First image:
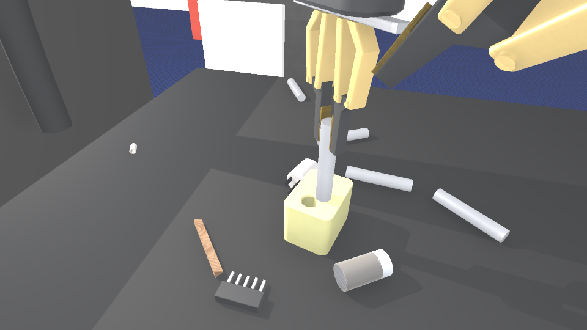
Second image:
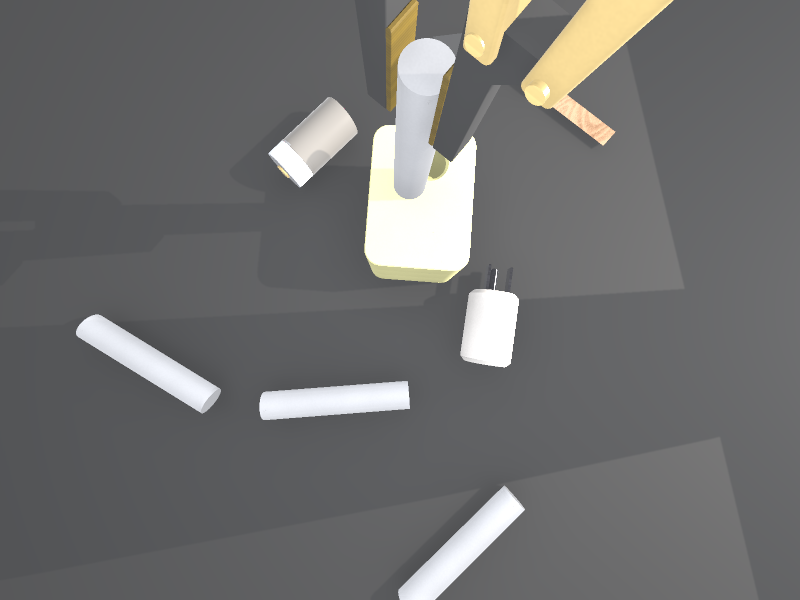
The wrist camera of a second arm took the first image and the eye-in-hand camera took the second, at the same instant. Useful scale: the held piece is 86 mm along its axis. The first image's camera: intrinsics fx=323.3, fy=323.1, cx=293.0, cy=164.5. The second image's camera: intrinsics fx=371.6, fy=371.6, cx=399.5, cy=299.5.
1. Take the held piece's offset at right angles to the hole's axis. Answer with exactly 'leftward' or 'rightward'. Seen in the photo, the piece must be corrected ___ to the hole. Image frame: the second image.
rightward

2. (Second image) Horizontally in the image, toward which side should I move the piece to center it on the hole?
The right.

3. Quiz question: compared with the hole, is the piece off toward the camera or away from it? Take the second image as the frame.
Toward it
